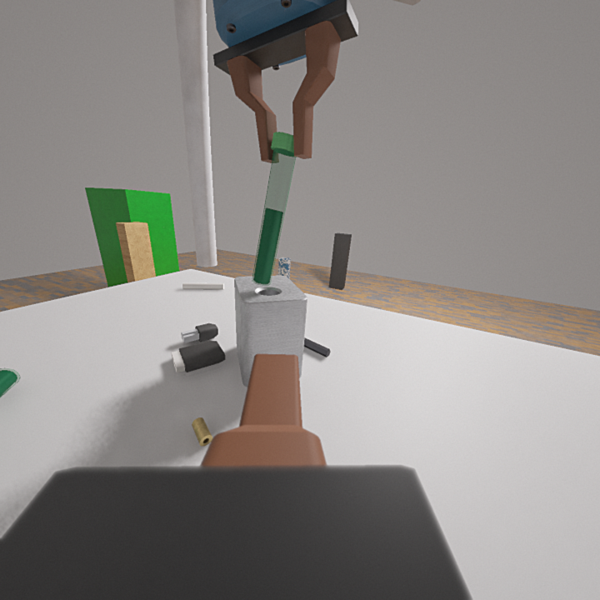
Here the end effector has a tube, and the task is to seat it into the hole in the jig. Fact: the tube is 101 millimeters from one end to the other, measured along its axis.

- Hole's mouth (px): [268, 291]
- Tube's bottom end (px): [261, 282]
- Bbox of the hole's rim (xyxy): [257, 287, 279, 294]
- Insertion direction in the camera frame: [-0.06, 0.93, 0.35]
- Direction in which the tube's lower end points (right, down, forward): [-0.23, 0.91, 0.34]
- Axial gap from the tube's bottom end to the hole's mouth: 0.69 cm
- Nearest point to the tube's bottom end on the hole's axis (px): [268, 282]
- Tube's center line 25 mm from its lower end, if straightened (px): [261, 251]

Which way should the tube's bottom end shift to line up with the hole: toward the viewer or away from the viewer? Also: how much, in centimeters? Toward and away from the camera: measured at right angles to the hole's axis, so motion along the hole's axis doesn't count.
Unclear from this view: somewhere between 0.60 cm toward and 0.50 cm away. A closer look or another angle would help.

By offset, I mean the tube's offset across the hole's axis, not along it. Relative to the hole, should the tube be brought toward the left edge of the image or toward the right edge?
It should be brought toward the right edge.

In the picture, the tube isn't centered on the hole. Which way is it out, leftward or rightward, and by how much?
Leftward, 6.0 mm

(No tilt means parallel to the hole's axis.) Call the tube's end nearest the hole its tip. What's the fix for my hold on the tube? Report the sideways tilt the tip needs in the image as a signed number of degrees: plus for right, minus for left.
9.5°

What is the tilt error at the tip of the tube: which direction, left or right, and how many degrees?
Left, 9.5°
